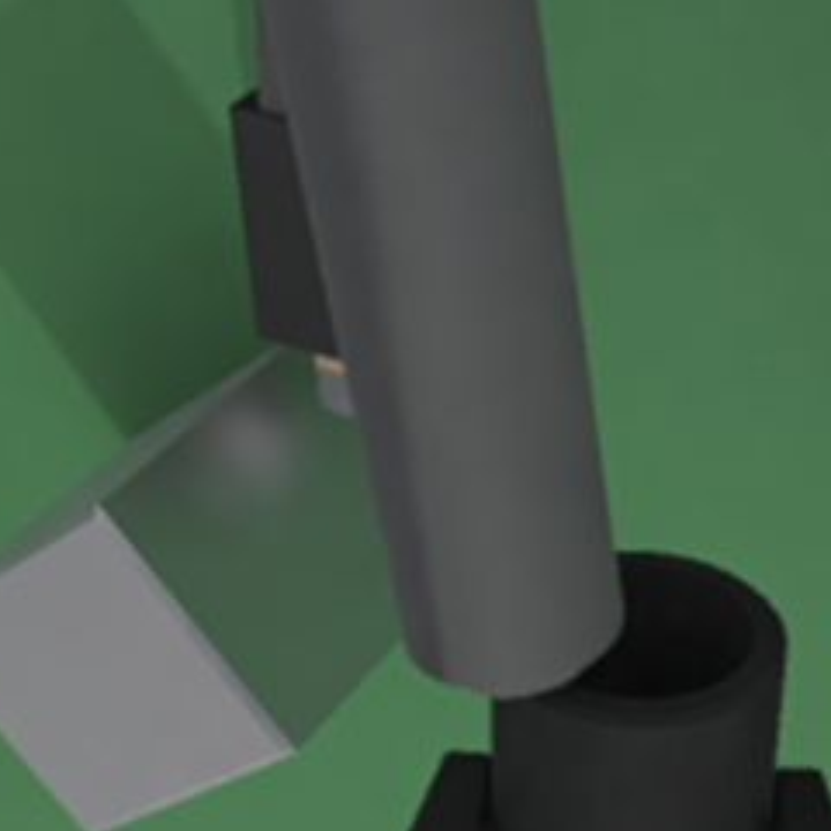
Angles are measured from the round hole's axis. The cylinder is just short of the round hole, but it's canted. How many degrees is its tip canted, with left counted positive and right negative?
-9°

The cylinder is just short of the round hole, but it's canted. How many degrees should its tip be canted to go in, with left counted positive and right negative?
+9°

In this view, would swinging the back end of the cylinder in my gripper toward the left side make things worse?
Yes

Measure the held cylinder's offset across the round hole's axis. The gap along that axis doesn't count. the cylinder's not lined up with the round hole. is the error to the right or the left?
to the left

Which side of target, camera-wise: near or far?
Near.
